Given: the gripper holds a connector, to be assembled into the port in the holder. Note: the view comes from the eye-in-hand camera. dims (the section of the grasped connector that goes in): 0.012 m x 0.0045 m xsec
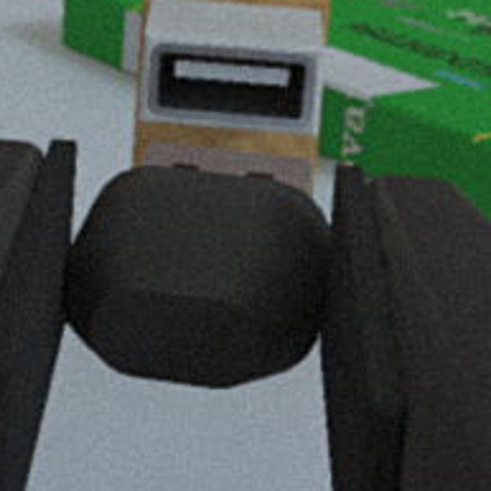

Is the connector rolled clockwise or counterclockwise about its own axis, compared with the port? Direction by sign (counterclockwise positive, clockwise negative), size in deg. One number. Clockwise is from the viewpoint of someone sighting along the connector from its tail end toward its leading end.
0
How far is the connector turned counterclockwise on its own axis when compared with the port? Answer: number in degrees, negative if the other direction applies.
0
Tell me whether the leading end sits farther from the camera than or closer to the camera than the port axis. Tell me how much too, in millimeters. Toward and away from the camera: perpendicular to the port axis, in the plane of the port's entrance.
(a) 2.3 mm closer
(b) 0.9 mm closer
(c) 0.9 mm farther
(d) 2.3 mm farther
c
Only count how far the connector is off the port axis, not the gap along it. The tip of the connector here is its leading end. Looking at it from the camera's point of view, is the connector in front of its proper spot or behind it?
behind
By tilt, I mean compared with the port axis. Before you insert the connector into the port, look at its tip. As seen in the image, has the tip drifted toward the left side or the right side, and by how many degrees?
The right side, 5 degrees
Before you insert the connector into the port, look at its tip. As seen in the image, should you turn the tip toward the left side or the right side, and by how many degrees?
The left side, 5 degrees
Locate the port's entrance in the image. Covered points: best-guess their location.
[230, 85]
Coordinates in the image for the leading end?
[228, 177]
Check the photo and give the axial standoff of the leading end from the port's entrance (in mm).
22.2 mm
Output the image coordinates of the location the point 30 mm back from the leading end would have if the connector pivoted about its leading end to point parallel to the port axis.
[222, 338]
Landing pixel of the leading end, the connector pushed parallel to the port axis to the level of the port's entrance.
[230, 95]
